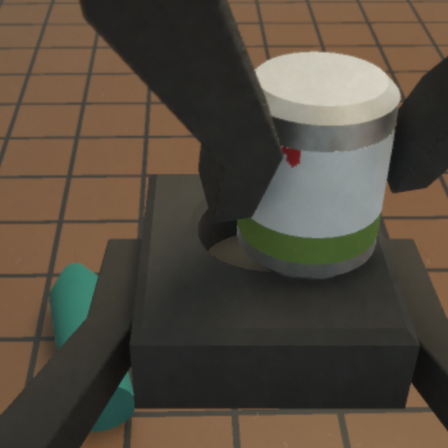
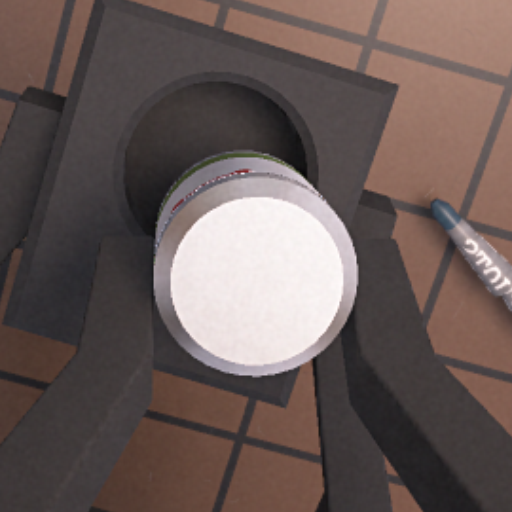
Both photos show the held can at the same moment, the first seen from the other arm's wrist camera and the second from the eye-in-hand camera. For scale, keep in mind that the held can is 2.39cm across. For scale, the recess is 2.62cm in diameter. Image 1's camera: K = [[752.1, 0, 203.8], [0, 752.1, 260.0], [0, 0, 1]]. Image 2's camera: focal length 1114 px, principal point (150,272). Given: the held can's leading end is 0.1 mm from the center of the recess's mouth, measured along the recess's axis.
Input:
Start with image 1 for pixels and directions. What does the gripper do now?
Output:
Move the held can 6.6 mm left and 5.9 mm farther from the camera. Then push it straight in.
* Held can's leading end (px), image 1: (304,244)
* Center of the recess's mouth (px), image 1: (269,223)
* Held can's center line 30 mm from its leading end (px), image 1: (320,83)
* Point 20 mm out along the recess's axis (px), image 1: (275,123)
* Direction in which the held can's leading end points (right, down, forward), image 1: [0.00, 0.80, 0.60]
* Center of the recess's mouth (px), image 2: (215,175)
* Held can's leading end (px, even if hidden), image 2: (239,232)
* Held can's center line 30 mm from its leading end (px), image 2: (256,280)
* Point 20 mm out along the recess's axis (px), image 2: (222,197)
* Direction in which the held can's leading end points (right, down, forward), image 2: [0.01, -0.22, 0.98]
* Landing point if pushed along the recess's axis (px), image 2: (239,232)
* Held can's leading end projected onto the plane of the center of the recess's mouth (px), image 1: (304,244)
